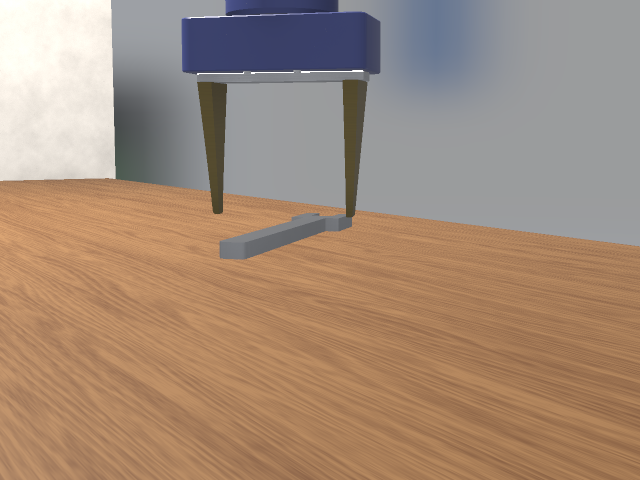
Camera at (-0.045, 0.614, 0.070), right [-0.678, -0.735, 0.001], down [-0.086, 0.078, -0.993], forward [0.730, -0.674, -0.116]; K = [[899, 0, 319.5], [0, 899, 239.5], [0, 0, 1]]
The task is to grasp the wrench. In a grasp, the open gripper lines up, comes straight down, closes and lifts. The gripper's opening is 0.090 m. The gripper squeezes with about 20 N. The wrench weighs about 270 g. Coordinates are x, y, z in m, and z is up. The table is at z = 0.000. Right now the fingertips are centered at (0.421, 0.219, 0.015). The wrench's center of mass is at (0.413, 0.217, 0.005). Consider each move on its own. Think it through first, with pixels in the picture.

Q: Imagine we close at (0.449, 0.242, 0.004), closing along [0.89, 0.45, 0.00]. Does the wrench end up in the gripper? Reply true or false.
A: Open fingertips: (173, 229) and (291, 234)
Their height above the table: 0.004 m
Way in: a finger hits the wrench at (297, 224).
Answer: false

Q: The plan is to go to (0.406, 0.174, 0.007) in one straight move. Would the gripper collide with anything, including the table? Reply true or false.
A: Path of the gripper's tip: (282, 215) to (344, 224)
Height above the table: 0.015 m to 0.007 m
Nothing is in the way.
Answer: false

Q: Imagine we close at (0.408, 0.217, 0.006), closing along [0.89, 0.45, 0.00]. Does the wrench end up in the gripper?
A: Open fingertips: (236, 228) and (360, 233)
Their height above the table: 0.006 m
Way in: clear.
The fingers overlap it by 0.004 m from their tips.
Width at the pads: 0.016 m
Once gripped, the pads press on it head-on.
Weight: about 270 g
Center of mass: (292, 231), 0.002 m horizontally from the middle of where it's gripped
The pads can hold that.
Answer: Yes

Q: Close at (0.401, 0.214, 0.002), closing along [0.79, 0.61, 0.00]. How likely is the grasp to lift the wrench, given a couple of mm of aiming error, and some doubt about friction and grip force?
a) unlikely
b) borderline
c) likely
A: Open fingertips: (242, 235) and (374, 237)
Their height above the table: 0.002 m
Way in: clear.
The fingers overlap it by 0.008 m from their tips.
Width at the pads: 0.016 m
Once gripped, the pads press on it head-on.
Weight: about 270 g
Center of mass: (292, 231), 0.005 m horizontally from the middle of where it's gripped
The pads can hold that.
Answer: c
